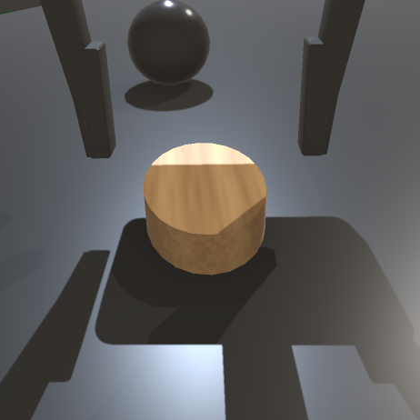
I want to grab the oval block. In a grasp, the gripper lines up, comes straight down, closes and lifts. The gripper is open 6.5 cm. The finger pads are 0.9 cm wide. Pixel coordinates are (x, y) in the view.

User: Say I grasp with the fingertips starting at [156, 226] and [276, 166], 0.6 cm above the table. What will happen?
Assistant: A finger hits the oval block on the way in.
